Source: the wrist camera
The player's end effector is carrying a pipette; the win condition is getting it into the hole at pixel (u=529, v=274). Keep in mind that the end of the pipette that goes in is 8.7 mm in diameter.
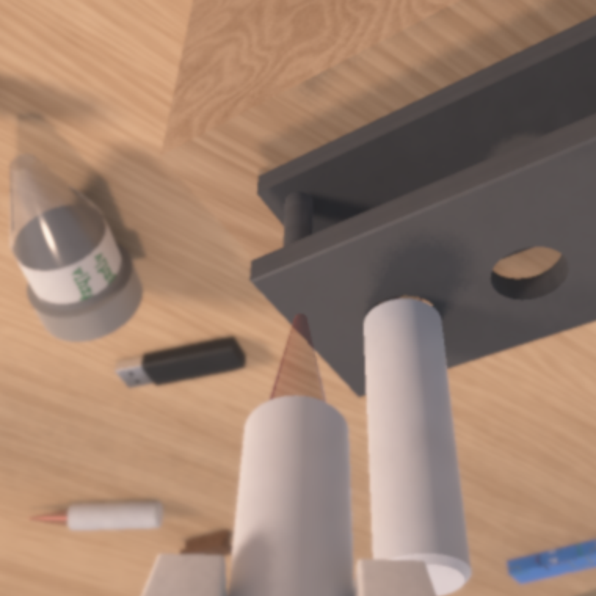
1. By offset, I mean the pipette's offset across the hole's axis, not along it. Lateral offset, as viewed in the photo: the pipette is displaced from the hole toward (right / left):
Left

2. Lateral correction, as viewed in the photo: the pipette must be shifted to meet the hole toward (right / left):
Right

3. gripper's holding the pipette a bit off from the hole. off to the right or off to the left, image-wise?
to the left

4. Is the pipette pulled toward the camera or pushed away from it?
pulled

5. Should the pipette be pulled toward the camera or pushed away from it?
pushed

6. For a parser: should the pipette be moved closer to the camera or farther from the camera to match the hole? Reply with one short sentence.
It should be moved farther from the camera.

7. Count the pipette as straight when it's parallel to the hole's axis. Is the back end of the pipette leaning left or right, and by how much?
Right, 2°

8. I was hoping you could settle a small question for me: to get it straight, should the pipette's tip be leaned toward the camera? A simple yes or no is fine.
Yes
